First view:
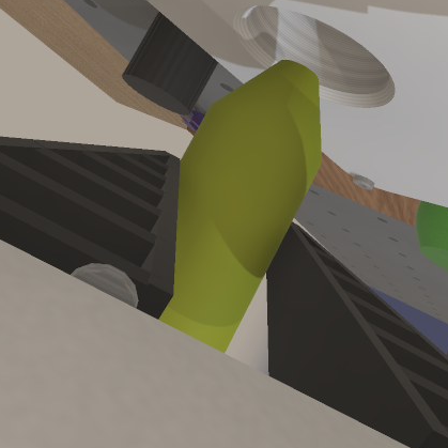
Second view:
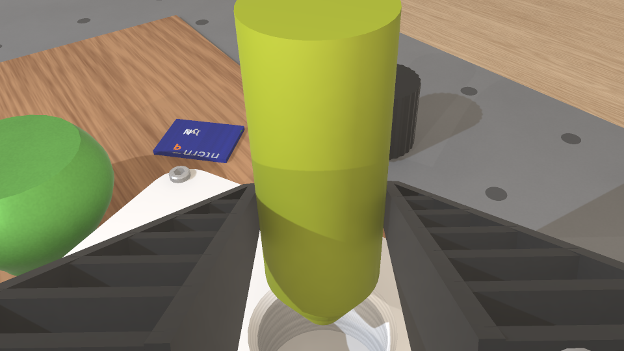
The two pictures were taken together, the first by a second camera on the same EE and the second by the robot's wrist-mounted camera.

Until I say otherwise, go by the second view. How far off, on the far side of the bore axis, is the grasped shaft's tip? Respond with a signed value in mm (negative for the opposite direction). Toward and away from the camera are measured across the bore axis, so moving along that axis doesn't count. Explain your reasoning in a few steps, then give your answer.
The second view: leading end at x=323, y=309, bore at x=322, y=328
The first view: leading end at x=298, y=72, bore at x=310, y=61
Let g be the gap along the axis, d the offset away from the second view's camera, and s the offset to the right in the second view
s ≈ 0.3 mm
In the second view it looks 4.3 mm out along the axis: 0.57 g + 0.82 d = 4.3
In the first view it looks 2.8 mm out along the axis: 0.93 g + 0.37 d - 0.07 s = 2.8
Solving: g = 1.3 mm, d = 4.3 mm
Final answer: 4.3
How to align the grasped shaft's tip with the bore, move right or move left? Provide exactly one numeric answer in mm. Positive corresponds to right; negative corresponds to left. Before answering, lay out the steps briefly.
Leading end at x=323, y=309, bore at x=322, y=328
Gap along the axis ≈ 1.4 mm
Pushed straight in, it lands at x=323, y=312
Its miss has a component of 1.2 px right
Scale that way ≈ 4.41 px/mm
Offset = 1.2 / 4.41 = 0.3 mm
Final answer: -0.3
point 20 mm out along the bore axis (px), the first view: x=262, y=153
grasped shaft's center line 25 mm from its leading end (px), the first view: x=239, y=183
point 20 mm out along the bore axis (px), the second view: x=321, y=269
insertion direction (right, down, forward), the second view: [0.02, 0.77, 0.64]
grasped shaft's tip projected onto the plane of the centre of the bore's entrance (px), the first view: x=301, y=66
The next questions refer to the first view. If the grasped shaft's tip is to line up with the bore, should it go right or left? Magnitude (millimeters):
right, 1.1 mm
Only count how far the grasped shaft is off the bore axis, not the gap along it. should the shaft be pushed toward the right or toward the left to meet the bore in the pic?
toward the right
